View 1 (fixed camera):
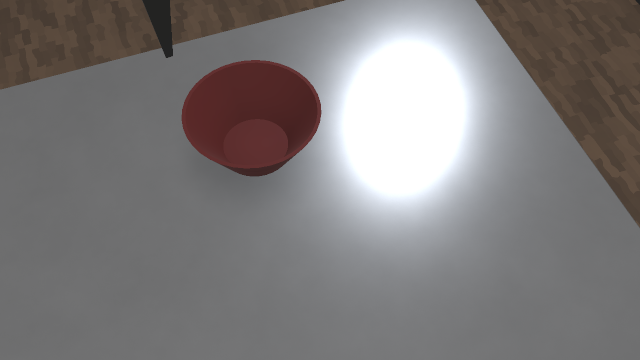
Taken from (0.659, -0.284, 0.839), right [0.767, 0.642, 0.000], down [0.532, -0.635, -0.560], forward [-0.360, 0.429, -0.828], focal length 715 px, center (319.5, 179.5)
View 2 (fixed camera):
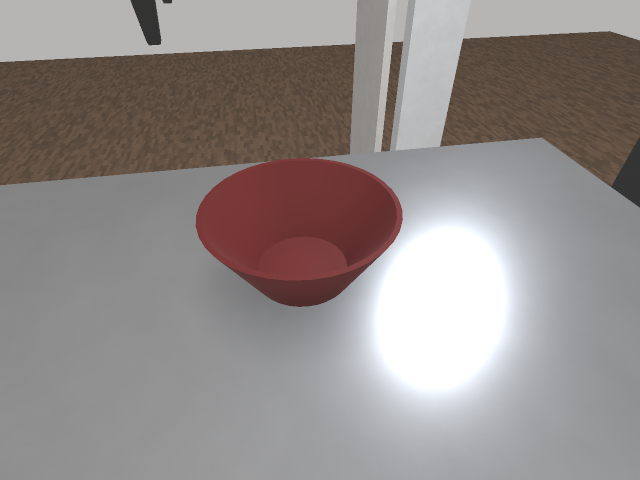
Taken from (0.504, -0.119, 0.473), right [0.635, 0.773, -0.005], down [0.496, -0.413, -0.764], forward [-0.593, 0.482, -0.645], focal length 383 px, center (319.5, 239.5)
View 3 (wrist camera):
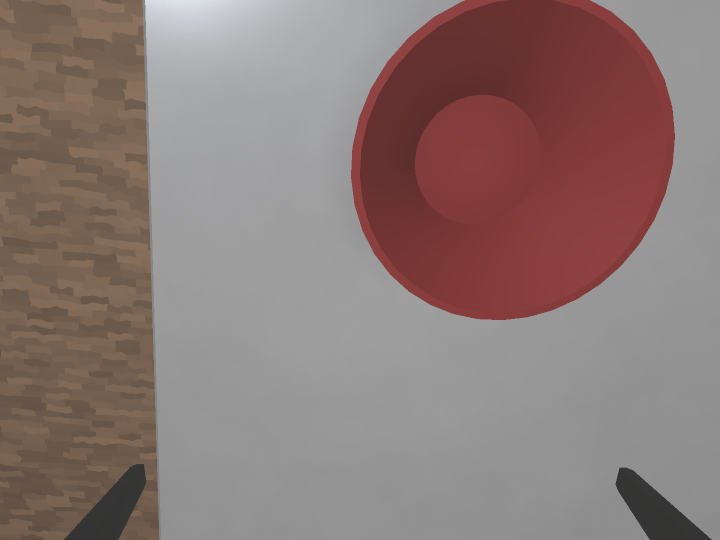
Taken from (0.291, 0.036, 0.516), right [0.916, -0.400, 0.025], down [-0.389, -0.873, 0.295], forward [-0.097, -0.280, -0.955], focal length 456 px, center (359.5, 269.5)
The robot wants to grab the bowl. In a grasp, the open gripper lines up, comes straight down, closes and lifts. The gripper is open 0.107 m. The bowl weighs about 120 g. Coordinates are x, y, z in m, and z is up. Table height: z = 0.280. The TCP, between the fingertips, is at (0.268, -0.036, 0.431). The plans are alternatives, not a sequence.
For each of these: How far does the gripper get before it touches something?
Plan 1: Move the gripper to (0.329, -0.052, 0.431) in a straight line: All the way
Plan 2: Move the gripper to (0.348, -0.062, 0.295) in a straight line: About 0.132 m
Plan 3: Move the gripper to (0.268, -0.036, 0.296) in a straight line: About 0.098 m
